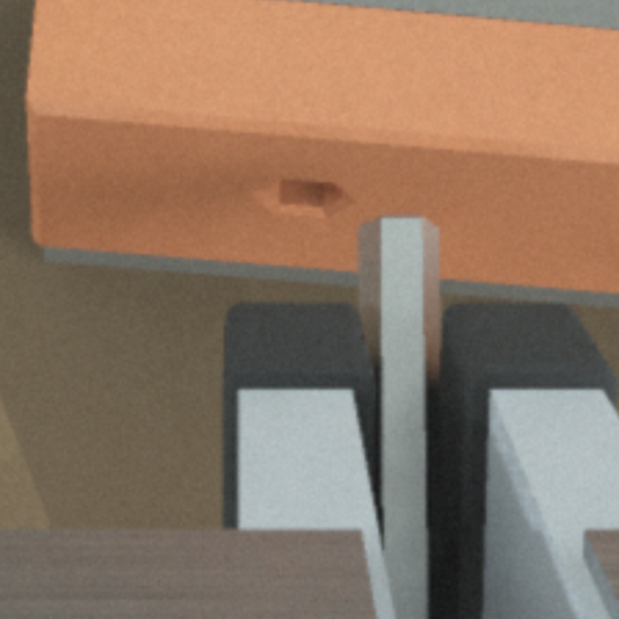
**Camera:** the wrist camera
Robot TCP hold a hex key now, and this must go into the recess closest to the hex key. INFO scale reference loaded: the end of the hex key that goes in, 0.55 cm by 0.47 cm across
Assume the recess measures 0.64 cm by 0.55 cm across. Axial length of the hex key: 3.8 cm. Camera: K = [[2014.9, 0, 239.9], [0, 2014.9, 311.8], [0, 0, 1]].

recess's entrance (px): [304, 198]
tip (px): [398, 223]
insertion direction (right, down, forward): [0.06, -0.95, 0.32]
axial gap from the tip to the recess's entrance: 4.3 mm
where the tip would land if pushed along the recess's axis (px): [400, 164]
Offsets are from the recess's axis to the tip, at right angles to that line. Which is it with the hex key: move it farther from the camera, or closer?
Move it farther from the camera, 6.8 mm.
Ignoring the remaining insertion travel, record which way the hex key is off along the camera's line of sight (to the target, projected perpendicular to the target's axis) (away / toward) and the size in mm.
Toward, 6.8 mm
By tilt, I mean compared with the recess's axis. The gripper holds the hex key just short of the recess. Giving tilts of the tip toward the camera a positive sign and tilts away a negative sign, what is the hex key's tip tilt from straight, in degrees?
+5.4°
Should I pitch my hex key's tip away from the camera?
Yes.
